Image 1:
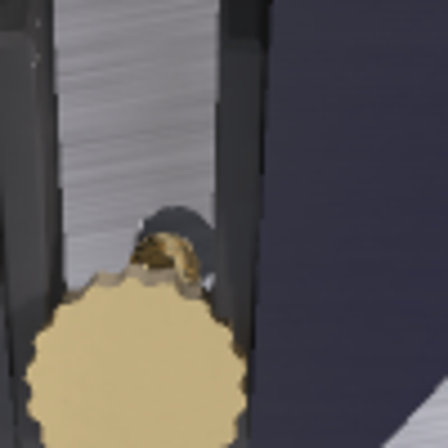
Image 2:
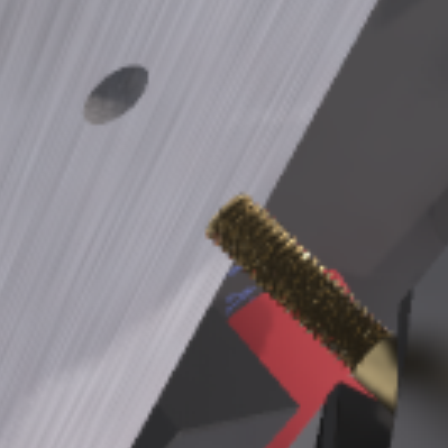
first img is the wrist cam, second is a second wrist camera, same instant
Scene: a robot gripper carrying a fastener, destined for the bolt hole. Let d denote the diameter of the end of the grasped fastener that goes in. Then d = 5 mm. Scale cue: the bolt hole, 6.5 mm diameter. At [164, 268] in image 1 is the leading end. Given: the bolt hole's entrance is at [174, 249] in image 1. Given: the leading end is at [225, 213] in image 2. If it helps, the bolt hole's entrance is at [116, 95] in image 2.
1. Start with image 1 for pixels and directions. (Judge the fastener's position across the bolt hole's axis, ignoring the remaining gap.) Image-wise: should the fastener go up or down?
Up

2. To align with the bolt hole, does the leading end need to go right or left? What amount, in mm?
right, 0.4 mm

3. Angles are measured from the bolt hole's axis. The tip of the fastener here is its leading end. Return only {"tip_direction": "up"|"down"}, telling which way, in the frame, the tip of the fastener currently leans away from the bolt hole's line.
{"tip_direction": "up"}

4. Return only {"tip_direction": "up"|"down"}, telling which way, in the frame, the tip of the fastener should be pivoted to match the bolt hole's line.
{"tip_direction": "down"}
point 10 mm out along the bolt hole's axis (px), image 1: [171, 251]
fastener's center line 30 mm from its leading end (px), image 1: [138, 380]
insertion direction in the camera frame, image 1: [0.00, -0.20, 0.98]
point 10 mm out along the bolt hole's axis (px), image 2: [189, 179]
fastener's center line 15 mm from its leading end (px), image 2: [359, 341]
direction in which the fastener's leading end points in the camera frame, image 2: [-0.72, -0.68, 0.10]
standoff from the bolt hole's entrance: 13.8 mm
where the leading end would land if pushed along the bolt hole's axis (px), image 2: [123, 98]
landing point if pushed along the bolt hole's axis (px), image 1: [169, 264]

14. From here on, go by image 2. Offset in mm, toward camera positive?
-1.1 mm

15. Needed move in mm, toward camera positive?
1.1 mm
